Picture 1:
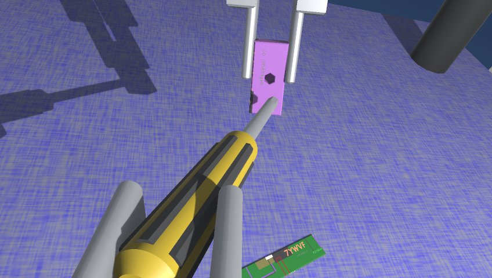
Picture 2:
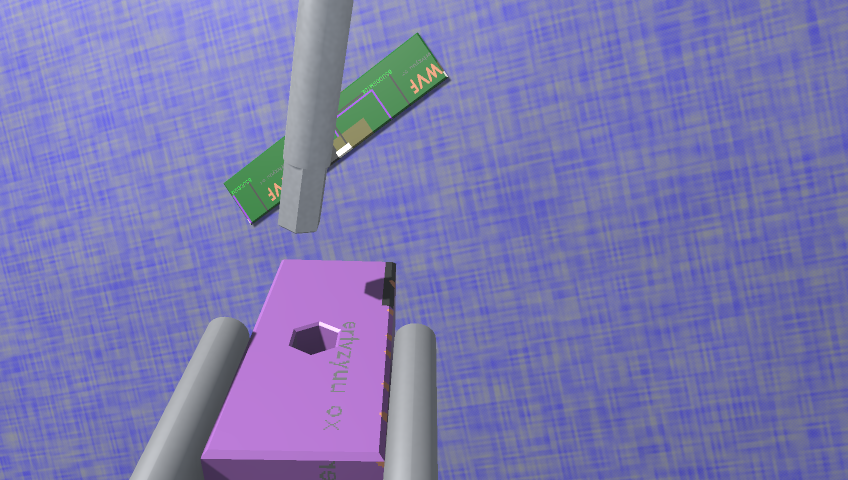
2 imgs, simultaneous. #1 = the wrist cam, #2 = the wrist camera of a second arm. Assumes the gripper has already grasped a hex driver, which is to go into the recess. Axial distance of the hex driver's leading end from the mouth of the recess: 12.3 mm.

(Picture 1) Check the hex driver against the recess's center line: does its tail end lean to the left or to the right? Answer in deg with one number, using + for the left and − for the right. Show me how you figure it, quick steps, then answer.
Tip at (273, 101)
50 mm back along its center line: (253, 129)
If it were straight, that would be at (272, 133)
The difference has a component of 19.8 px to the left
At about 2.34 px/mm, that's 19.8 / 2.34 = 8.5 mm
Its tail end leans asin(8.5 / 50) = 10° that way, so its tip points to the right
Answer: 10

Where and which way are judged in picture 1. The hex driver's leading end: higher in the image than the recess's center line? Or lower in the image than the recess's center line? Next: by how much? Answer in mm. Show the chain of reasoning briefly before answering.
Tip at (273, 101), recess at (269, 78)
Gap along the axis ≈ 12.3 mm
Pushed straight in, it lands at (273, 95)
Its miss has a component of 16.8 px toward the bottom of the picture
Scale that way ≈ 1.66 px/mm
Offset = 16.8 / 1.66 = 10.1 mm
Answer: lower, 10.1 mm

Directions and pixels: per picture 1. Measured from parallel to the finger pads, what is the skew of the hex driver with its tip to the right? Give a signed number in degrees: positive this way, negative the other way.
15

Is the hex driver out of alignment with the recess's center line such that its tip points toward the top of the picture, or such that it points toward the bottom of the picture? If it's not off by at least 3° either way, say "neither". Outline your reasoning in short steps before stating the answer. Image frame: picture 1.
Tip at (273, 101)
50 mm back along its center line: (253, 129)
If it were straight, that would be at (272, 133)
The difference has a component of 2.7 px toward the top of the picture
At about 2.18 px/mm, that's 2.7 / 2.18 = 1.2 mm
Its tail end leans asin(1.2 / 50) = 1° that way, so its tip points toward the bottom of the picture
Answer: neither
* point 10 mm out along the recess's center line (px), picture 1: (269, 82)
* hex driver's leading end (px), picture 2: (298, 224)
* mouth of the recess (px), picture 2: (315, 337)
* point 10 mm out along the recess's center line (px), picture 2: (311, 275)
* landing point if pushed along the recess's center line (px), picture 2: (304, 297)

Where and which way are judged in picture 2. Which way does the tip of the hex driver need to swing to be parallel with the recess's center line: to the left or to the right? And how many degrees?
right, 9°

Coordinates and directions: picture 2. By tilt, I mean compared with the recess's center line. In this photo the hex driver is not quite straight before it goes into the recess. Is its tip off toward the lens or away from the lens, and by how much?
Away from the lens, 3°

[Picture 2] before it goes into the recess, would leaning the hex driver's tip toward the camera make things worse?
no

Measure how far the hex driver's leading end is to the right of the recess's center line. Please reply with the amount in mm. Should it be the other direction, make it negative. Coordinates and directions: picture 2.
-1.2

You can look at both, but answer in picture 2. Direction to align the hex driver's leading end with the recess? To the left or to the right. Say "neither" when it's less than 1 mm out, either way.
right
